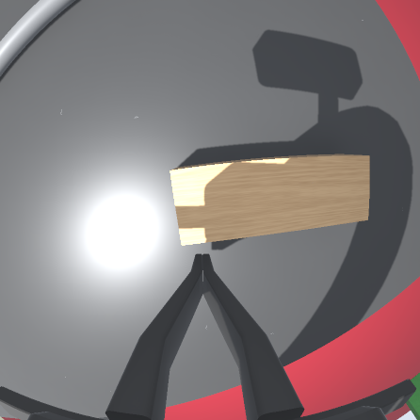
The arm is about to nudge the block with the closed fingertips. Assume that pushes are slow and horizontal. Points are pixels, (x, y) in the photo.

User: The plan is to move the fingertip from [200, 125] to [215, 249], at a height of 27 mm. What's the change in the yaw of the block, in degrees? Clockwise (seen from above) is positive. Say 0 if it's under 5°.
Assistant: -42
